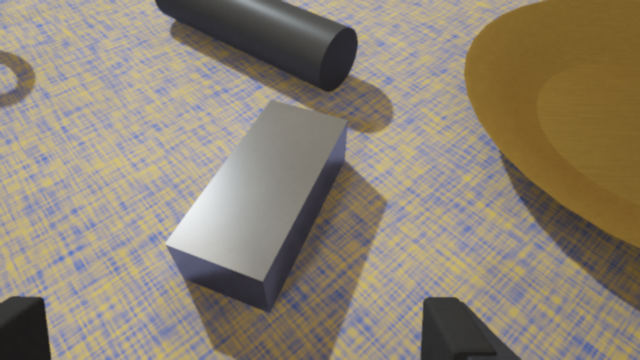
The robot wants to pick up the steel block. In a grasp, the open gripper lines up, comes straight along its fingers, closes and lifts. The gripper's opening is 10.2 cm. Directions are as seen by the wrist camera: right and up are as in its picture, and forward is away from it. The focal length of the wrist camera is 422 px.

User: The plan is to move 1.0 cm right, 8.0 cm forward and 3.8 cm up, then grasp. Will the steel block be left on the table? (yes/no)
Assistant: no

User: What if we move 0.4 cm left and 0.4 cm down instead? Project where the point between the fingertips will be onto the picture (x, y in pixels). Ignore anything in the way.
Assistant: (222, 342)

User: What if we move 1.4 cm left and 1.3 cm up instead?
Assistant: (182, 282)

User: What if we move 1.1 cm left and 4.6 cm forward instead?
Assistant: (230, 286)
